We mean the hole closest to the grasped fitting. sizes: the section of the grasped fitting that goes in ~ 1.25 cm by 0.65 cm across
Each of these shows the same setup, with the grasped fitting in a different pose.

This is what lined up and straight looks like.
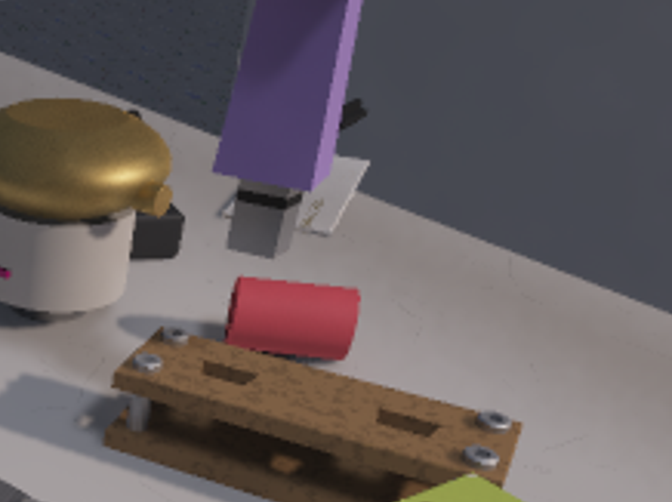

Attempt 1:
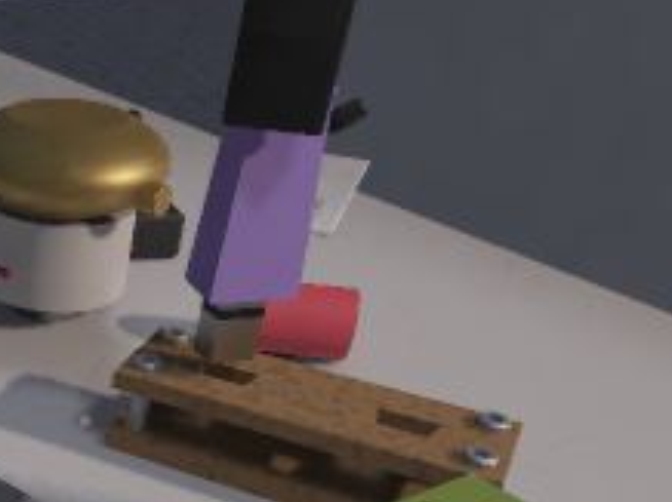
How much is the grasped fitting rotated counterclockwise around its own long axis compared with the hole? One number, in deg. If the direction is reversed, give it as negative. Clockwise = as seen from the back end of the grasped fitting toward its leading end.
42.5
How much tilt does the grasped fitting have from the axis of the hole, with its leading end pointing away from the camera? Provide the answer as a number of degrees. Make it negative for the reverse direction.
0.0
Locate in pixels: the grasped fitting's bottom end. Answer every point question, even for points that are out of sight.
(225, 355)
